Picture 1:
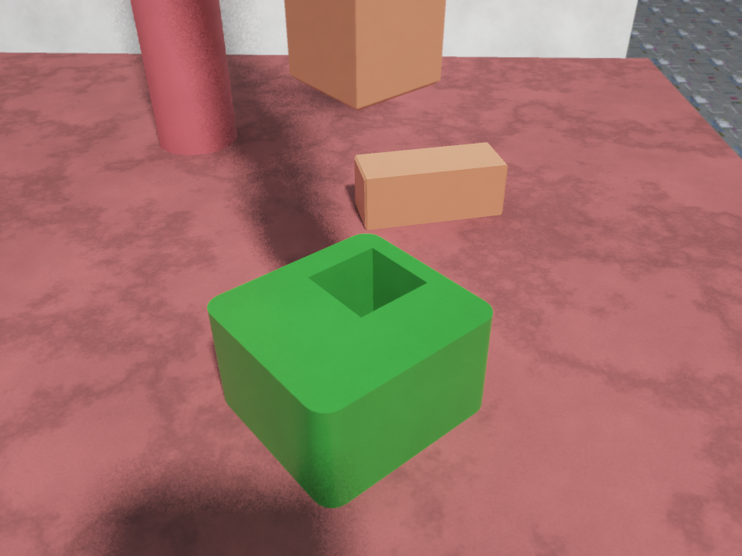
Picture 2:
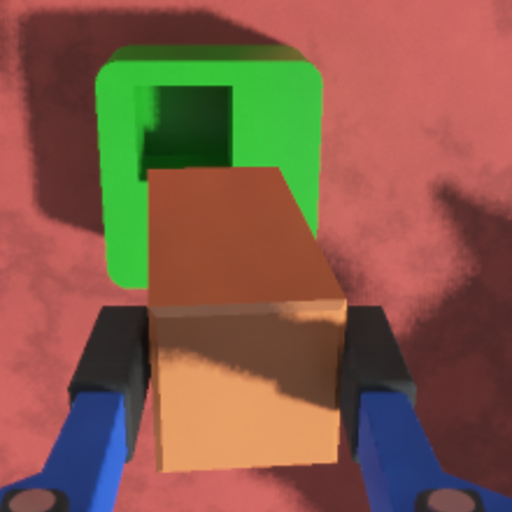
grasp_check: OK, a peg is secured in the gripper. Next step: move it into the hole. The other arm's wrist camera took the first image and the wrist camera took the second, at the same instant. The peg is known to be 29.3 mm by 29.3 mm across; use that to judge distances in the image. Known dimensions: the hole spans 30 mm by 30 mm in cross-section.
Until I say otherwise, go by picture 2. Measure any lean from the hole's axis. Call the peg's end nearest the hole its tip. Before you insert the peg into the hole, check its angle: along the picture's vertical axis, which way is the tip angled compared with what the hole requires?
Up

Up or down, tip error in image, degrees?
Up 2°

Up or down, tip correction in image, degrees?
Down 2°

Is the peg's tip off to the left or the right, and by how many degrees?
The left, 3°

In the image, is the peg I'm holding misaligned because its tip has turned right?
No

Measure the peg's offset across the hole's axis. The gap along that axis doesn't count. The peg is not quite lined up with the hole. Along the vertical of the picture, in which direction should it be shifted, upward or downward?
Upward

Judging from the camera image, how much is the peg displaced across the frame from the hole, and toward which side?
7.9 mm toward the right

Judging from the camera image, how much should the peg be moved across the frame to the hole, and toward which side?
7.9 mm toward the left
